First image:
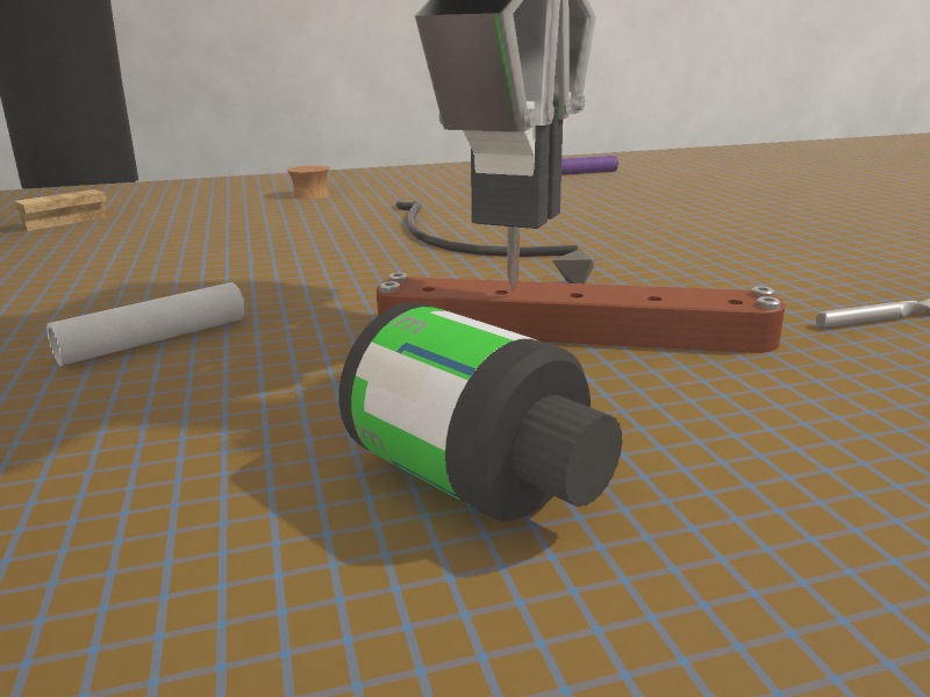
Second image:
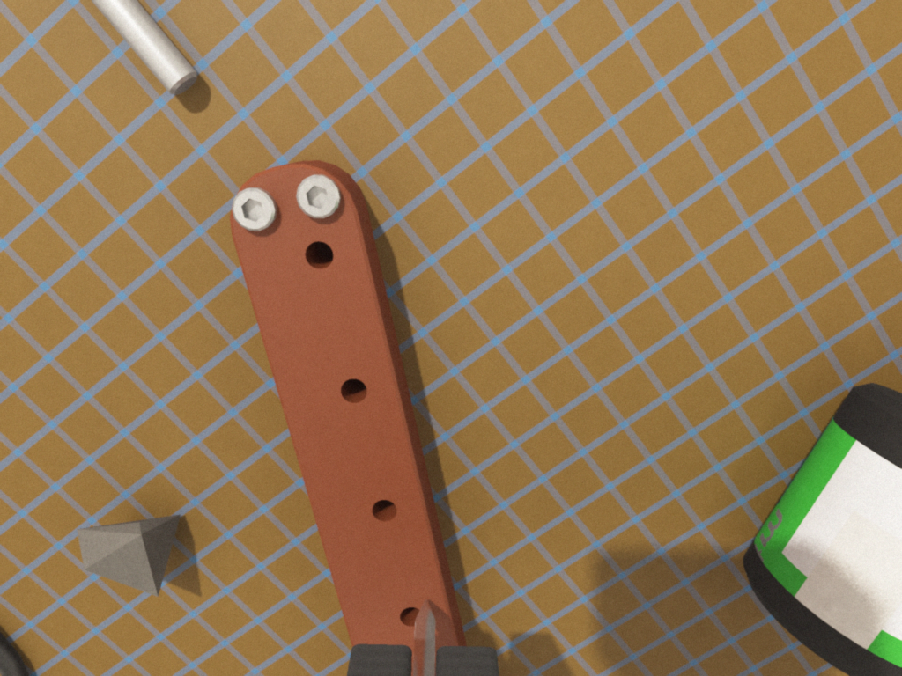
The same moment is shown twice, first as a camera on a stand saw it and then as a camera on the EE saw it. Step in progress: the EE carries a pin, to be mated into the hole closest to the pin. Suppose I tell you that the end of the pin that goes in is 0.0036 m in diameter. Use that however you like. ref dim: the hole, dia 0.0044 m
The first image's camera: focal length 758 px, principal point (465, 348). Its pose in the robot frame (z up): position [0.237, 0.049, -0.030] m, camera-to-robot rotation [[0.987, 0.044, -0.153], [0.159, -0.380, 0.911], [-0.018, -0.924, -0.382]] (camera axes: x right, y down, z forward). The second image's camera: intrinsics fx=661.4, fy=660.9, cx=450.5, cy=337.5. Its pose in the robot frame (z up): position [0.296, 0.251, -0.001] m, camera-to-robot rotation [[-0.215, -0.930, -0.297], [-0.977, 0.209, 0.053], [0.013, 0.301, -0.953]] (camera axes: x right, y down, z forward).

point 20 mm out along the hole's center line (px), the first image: (501, 229)
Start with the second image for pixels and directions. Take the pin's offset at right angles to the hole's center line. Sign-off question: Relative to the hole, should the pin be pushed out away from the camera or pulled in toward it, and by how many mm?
Out away from the camera, 5 mm
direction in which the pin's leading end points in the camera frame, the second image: [-0.01, -0.30, 0.95]
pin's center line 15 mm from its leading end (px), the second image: (423, 663)
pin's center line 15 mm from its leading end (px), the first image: (513, 244)
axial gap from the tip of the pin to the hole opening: 1 mm
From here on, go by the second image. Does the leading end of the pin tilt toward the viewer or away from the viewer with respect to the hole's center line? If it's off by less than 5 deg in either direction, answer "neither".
neither
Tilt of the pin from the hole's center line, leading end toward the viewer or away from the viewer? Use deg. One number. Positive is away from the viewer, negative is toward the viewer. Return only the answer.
0
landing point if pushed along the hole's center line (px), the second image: (426, 595)
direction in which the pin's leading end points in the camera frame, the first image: [0.02, 0.92, 0.38]
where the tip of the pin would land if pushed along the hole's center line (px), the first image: (513, 296)
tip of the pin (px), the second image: (425, 600)
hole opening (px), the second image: (411, 616)
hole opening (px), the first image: (501, 292)
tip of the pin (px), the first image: (513, 292)
